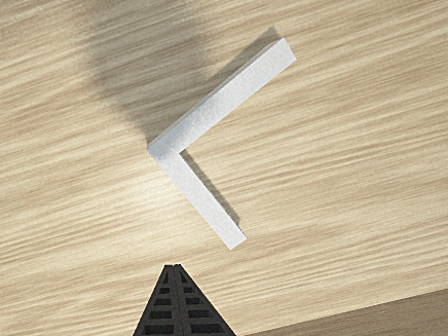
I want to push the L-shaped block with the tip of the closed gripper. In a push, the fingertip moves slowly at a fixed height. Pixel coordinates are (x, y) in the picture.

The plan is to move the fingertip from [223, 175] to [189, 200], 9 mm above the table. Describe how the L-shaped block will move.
It slides, and turns clockwise by about 15° (seen from above).
